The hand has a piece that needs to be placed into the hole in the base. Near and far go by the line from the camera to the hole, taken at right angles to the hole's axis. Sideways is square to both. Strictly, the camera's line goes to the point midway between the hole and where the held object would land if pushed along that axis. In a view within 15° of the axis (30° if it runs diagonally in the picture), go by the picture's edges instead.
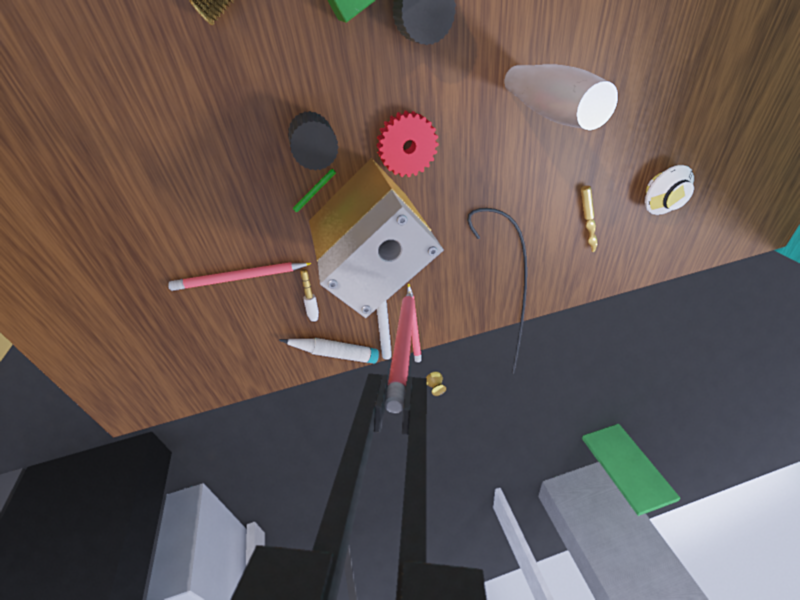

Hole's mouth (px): [389, 250]
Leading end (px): [409, 291]
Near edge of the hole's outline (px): [385, 240]
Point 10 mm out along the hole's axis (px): [393, 258]
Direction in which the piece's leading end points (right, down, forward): [0.08, -0.40, 0.92]
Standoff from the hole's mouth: 11.1 mm
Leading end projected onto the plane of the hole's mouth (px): [405, 282]

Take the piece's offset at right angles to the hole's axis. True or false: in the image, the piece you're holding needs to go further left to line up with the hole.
True

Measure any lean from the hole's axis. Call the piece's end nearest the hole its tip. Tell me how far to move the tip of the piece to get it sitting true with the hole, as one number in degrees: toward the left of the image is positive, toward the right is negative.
12°

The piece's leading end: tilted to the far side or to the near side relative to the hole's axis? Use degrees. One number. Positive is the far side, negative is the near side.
+17

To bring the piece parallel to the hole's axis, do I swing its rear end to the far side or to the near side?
Far side

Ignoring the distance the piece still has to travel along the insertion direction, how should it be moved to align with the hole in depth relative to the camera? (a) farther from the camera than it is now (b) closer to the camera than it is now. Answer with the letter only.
b

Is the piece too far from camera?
Yes
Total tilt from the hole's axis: 20°
